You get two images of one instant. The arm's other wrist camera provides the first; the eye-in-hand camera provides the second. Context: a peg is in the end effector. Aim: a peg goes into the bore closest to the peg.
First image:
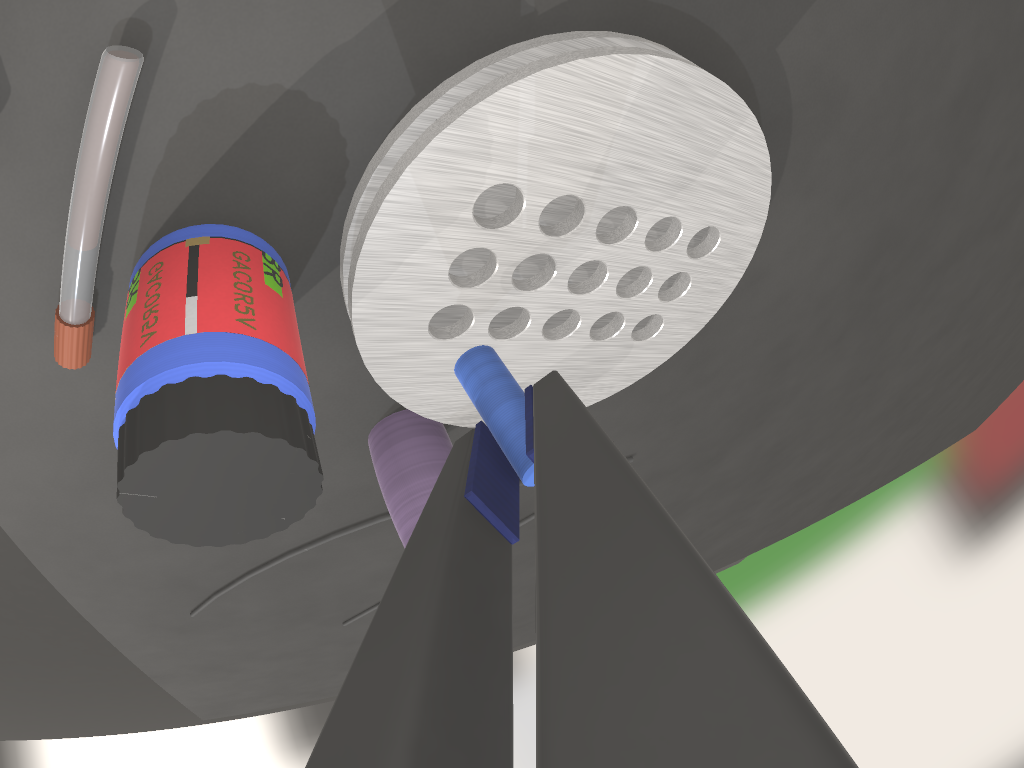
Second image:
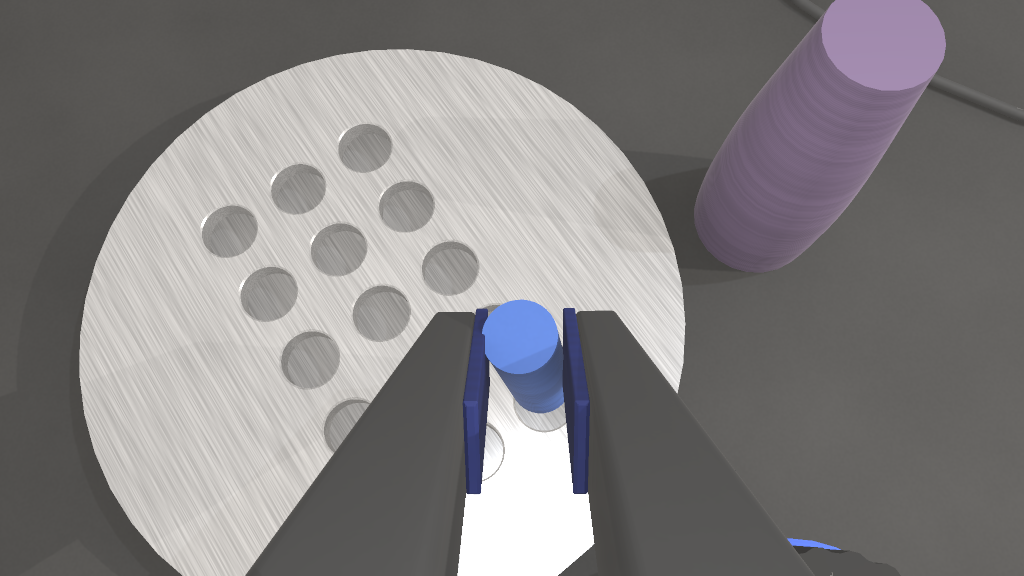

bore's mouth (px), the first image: [451, 323]
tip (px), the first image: [475, 363]
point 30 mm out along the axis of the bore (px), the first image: [492, 412]
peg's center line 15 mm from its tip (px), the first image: [503, 406]
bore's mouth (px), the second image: [544, 400]
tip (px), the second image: [540, 383]
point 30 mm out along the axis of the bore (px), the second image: [547, 373]
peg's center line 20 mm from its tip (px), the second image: [529, 358]
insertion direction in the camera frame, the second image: [0.02, 0.29, 0.96]
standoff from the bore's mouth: 14.5 mm
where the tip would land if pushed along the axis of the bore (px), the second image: [539, 395]
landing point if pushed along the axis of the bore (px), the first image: [456, 322]

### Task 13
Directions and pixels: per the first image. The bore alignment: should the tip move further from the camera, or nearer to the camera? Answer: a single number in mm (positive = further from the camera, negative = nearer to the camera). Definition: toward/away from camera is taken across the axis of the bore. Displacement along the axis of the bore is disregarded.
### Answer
-0.6

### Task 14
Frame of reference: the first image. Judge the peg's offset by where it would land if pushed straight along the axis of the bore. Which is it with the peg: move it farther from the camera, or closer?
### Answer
Move it closer to the camera, 0.6 mm.

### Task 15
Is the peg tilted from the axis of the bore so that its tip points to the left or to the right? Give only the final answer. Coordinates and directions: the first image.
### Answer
left

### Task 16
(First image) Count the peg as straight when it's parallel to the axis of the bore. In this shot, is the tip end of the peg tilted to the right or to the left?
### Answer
It's tilted to the left.

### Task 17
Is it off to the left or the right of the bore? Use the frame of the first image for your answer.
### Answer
right

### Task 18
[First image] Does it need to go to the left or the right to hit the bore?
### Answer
left

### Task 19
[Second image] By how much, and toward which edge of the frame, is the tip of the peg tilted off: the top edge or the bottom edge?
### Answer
2° toward the bottom edge

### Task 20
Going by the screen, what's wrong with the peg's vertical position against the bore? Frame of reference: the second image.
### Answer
It's high

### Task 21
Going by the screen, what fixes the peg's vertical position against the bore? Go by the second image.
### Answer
Bring it lower
